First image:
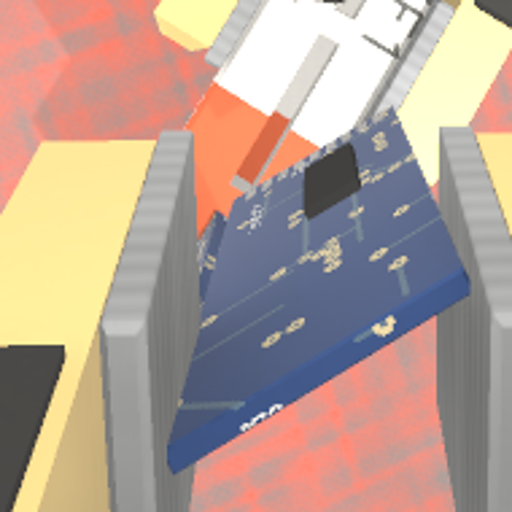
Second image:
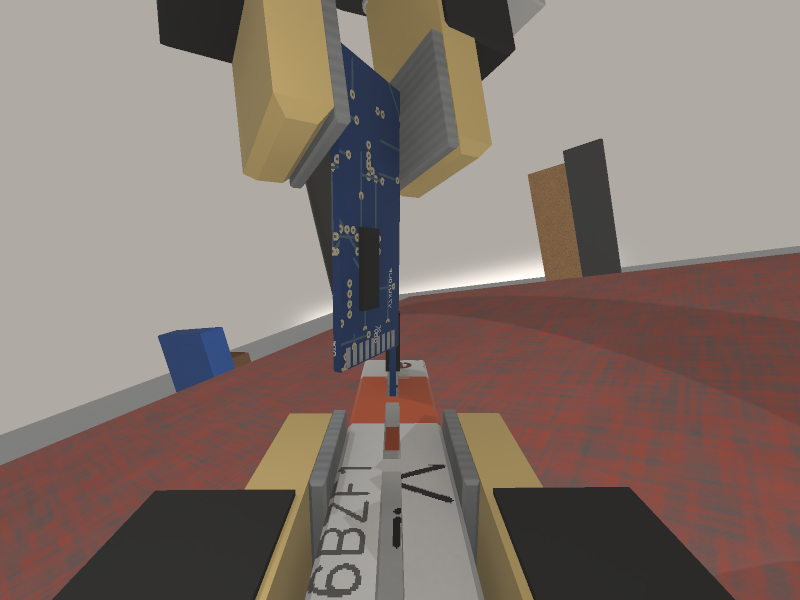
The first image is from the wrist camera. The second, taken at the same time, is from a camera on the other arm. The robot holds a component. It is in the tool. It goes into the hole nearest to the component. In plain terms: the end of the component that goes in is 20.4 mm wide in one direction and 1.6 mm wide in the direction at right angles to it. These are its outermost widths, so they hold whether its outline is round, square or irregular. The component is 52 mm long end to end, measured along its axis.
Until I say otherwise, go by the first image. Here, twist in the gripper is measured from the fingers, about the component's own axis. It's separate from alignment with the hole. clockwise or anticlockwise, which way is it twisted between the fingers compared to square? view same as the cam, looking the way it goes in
anticlockwise
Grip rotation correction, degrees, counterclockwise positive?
-29°
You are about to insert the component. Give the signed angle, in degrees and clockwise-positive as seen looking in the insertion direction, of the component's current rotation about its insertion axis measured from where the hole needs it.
+29°
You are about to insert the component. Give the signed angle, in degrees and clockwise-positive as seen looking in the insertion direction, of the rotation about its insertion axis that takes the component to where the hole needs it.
-29°
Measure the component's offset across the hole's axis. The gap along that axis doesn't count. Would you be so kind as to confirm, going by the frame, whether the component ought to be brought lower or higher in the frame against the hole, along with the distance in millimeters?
Higher, 2.3 mm
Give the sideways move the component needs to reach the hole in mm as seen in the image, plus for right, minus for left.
-3.7 mm
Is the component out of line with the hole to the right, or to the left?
right
